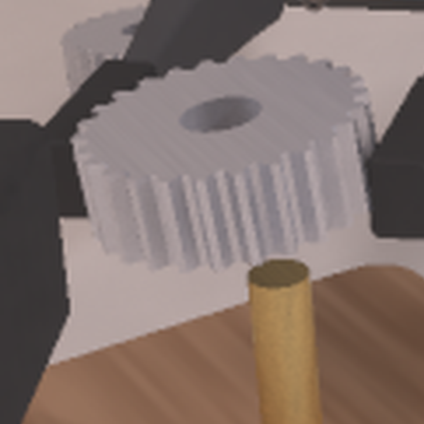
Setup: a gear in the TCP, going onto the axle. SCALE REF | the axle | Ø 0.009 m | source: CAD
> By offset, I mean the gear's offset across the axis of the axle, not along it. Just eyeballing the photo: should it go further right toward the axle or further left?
It should go further right.
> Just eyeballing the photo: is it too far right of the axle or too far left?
It's too far left.
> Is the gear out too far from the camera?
Yes
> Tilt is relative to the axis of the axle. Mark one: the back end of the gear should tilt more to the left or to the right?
right
